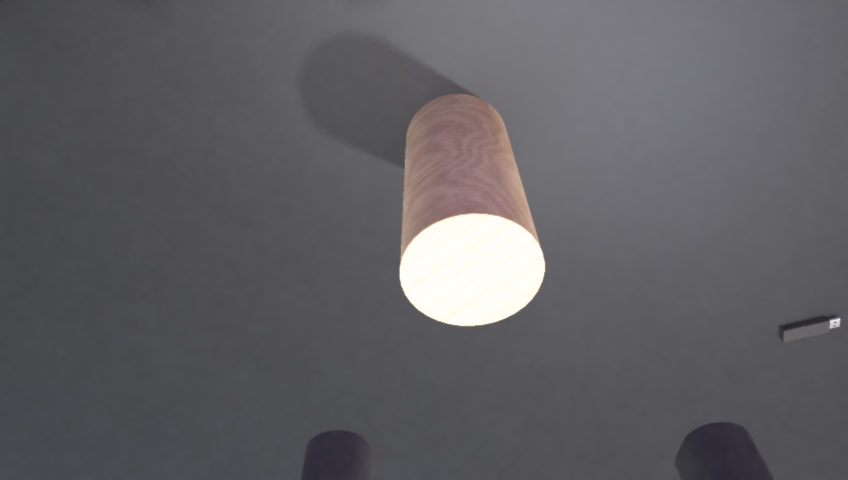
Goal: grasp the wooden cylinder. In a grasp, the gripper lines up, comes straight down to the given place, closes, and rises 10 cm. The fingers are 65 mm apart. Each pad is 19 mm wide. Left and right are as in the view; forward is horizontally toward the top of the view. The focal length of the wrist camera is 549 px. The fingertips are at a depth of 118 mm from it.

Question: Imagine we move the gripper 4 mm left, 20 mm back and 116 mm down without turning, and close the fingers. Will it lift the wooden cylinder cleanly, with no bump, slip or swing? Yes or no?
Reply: Yes

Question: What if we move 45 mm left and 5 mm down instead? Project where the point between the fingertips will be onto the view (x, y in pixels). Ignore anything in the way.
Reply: (317, 430)
